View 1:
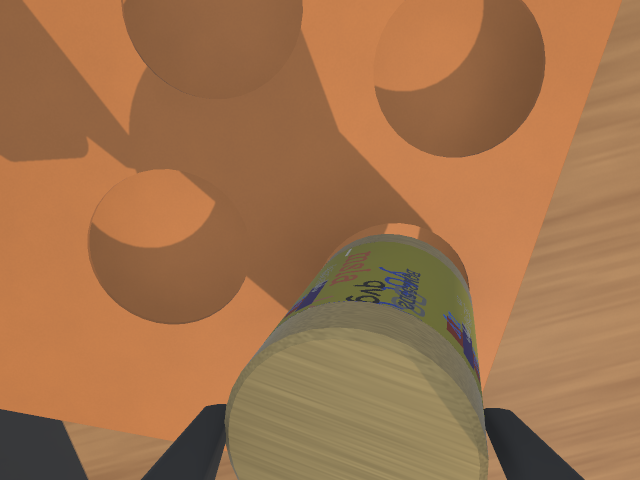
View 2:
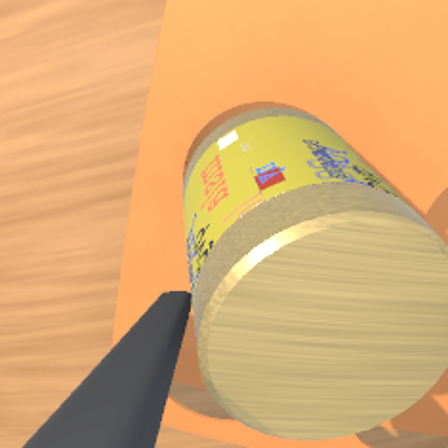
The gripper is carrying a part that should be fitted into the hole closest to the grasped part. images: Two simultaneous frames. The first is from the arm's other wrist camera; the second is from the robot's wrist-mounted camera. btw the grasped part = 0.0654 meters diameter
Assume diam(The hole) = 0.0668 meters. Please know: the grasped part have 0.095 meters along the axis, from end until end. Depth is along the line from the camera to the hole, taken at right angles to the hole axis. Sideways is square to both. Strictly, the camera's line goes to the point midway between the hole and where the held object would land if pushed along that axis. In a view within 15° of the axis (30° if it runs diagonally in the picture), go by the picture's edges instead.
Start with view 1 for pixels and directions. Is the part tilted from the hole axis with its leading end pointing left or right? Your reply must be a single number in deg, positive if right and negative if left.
+14
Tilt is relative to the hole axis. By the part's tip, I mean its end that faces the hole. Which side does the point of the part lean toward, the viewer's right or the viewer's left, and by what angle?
The viewer's right, 14°
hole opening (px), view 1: (392, 298)
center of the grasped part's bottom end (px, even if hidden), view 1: (390, 309)
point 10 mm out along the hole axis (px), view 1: (396, 307)
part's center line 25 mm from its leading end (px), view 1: (383, 334)
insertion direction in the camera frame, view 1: [-0.03, -0.25, 0.97]
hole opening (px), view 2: (267, 185)
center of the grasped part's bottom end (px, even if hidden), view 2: (270, 192)
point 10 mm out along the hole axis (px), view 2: (264, 195)
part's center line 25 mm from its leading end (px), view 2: (283, 220)
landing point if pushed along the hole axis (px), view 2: (273, 183)
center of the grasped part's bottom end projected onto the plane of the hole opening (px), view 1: (387, 301)
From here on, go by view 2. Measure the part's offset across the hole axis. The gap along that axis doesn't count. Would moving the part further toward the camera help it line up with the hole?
No
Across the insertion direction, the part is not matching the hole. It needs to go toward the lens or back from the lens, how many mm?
Back from the lens, 1.7 mm.
